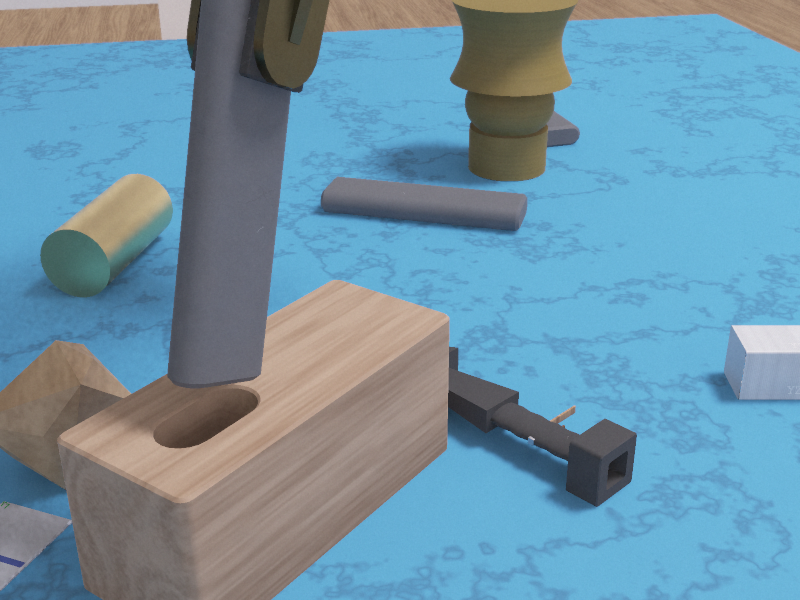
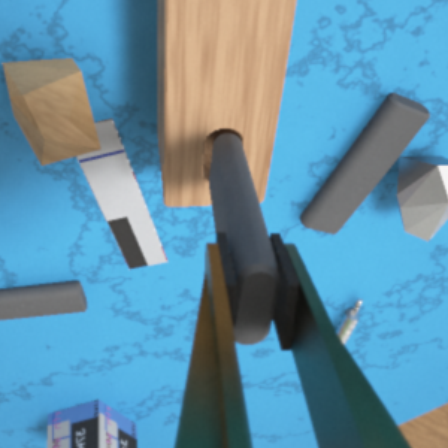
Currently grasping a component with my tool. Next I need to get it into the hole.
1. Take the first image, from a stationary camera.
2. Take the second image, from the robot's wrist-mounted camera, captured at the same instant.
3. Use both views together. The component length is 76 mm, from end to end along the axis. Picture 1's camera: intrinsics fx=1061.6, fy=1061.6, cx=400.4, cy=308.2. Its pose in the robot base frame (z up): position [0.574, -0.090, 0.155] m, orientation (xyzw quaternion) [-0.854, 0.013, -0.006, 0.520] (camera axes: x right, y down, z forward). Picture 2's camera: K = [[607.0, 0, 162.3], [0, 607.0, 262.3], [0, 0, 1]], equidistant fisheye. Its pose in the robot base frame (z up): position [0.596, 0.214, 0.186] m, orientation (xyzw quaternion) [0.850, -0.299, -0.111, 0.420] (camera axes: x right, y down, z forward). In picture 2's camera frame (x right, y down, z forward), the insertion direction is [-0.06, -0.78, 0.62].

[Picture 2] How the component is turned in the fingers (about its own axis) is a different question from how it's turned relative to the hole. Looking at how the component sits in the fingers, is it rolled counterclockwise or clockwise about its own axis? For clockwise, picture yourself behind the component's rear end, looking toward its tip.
Clockwise
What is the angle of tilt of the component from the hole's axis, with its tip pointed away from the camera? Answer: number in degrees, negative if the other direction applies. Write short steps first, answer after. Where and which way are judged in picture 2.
If it were straight, the component would be seen about 43° from end-on
It's seen about 24° from end-on
Its rear end leans 43 - 24 = 19° towards the camera, so its tip points away from the camera
Final answer: +19
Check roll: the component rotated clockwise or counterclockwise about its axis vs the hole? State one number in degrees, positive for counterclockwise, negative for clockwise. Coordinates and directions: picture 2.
-4
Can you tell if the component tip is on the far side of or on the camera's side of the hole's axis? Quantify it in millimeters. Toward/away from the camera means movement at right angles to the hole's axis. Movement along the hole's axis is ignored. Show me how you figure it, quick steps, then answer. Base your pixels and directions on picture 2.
Picture 2: tip at (225, 163), hole at (222, 158)
Picture 1: tip at (214, 380), hole at (206, 415)
Let g be the gap along the axis, d the offset away from picture 2's camera, and s the offset to the right in picture 2
s ≈ 0.5 mm
In picture 2 it looks 2.0 mm out along the axis: 0.67 g + 0.74 d = 2.0
In picture 1 it looks 6.7 mm out along the axis: 0.84 g - 0.44 d - 0.31 s = 6.7
Solving: g = 6.5 mm, d = -3.2 mm
Final answer: Camera's side, 3.2 mm
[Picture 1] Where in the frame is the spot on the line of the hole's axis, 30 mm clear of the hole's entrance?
(192, 280)
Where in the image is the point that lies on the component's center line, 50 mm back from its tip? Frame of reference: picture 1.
(239, 129)
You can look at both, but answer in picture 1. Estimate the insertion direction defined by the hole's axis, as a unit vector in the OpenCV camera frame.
[0.00, 0.89, 0.46]
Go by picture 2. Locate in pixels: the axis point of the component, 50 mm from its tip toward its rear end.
(241, 245)
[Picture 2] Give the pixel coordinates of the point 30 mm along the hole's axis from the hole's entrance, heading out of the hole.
(235, 225)
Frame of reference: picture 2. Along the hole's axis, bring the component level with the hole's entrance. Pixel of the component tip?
(222, 150)
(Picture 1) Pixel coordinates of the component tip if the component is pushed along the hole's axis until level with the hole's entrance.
(217, 407)
